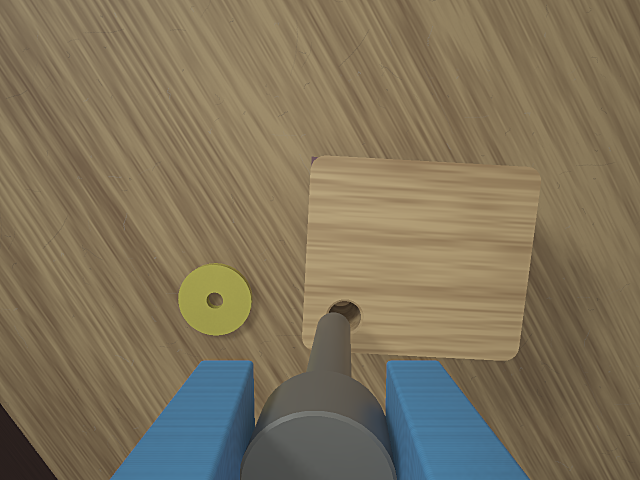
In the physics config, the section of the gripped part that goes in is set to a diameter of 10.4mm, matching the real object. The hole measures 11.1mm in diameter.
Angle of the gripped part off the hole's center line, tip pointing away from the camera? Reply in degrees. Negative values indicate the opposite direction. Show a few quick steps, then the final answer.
Tip at (333, 328)
50 mm back along its center line: (325, 402)
If it were straight, that would be at (341, 418)
The difference has a component of 17.3 px closer to the camera
At about 4.7 px/mm, that's 17.3 / 4.7 = 3.7 mm
Its rear end leans asin(3.7 / 50) = 4° that way, so its tip points farther from the camera
Answer: 4
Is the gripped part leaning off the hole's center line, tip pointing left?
No
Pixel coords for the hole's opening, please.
(344, 317)
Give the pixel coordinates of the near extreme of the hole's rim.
(342, 301)
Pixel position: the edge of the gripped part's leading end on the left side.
(317, 330)
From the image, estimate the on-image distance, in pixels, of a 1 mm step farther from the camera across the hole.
2.9
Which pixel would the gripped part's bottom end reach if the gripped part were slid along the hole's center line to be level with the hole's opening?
(332, 318)
